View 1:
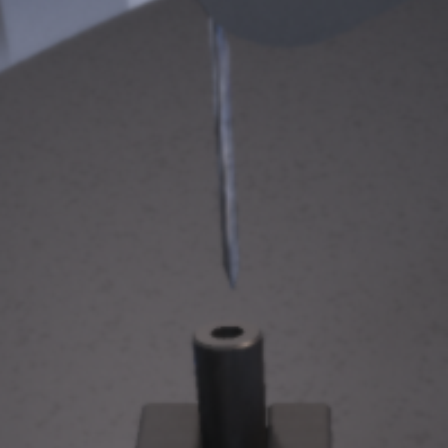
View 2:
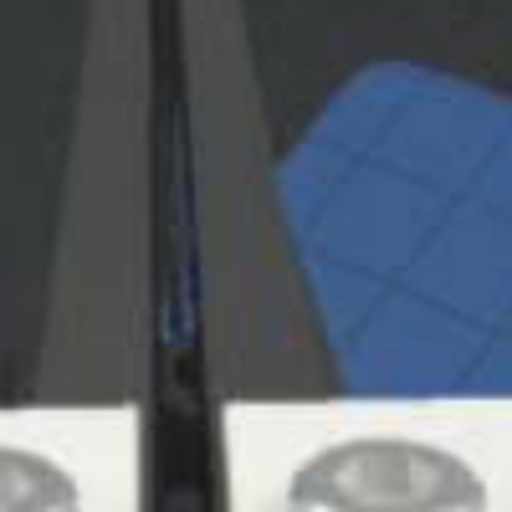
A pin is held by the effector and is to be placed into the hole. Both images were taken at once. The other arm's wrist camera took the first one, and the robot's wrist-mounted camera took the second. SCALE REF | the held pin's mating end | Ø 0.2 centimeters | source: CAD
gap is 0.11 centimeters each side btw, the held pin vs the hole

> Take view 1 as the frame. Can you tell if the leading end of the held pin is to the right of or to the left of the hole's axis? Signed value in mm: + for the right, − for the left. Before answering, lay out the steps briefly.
Tip at (233, 289), hole at (227, 332)
Gap along the axis ≈ 6.3 mm
Pushed straight in, it lands at (236, 336)
Its miss has a component of 8.8 px to the right
Scale that way ≈ 7.94 px/mm
Offset = 8.8 / 7.94 = 1.1 mm
=> 1.1

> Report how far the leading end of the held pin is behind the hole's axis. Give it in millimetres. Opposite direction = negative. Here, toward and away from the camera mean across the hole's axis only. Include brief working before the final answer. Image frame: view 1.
View 1: tip at (233, 289), hole at (227, 332)
View 2: tip at (177, 341), hole at (194, 370)
Let g be the gap along the axis, d the offset away from view 1's camera, and s the offset to the right in view 1
s ≈ 1.1 mm
In view 1 it looks 5.2 mm out along the axis: 0.92 g + 0.39 d = 5.2
In view 2 it looks -1.5 mm across the axis (right is positive): 1.0 d - 0.03 s = -1.5
Solving: g = 6.3 mm, d = -1.5 mm
=> -1.5

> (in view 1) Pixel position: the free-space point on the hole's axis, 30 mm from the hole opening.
(212, 96)

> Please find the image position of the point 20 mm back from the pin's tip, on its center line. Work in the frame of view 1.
(224, 128)

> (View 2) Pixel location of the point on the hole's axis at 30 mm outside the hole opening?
(189, 164)

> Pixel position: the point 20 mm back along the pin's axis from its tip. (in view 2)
(172, 203)

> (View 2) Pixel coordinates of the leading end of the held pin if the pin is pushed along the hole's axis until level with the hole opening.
(179, 380)

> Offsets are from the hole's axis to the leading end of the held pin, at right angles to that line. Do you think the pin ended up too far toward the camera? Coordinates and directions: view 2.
Yes

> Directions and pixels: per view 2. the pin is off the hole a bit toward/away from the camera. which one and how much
toward, 1.0 mm
